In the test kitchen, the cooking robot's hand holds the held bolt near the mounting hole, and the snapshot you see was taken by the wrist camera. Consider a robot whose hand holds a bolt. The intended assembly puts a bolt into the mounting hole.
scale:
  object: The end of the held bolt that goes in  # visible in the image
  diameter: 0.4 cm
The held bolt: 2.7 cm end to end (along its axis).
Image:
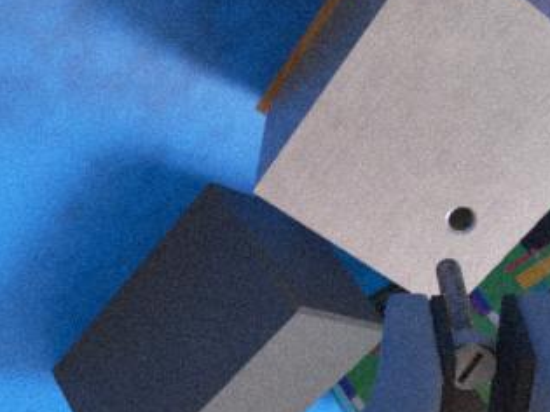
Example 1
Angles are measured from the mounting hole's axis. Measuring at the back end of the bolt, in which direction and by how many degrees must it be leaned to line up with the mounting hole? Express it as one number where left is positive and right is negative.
+2°
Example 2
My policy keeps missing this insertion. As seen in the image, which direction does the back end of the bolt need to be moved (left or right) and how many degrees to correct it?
Left, 2 degrees
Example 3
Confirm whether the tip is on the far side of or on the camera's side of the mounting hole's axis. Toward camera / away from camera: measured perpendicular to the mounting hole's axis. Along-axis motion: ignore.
Camera's side
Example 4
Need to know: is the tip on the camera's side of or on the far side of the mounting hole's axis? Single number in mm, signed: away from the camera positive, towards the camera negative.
-7.7
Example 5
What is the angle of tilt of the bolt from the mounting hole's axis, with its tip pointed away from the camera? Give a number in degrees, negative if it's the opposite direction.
2
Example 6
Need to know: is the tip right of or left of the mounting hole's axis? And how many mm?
3.5 mm left
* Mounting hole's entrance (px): [461, 220]
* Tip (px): [448, 268]
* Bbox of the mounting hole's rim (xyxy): [448, 208, 474, 232]
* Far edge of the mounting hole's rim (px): [463, 232]
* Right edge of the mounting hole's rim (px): [474, 217]
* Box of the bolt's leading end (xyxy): [435, 257, 460, 279]
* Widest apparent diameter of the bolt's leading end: 25 px
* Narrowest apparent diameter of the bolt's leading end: 22 px
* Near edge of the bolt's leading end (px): [446, 257]
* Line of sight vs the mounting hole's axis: 29 deg
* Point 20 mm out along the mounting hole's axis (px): [472, 278]
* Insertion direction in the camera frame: [0.02, -0.65, 0.76]
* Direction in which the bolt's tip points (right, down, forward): [-0.01, -0.62, 0.79]
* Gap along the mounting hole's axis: 28.0 mm
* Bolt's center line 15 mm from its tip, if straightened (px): [456, 323]
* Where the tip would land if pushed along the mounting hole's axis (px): [435, 186]
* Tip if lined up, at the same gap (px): [477, 305]
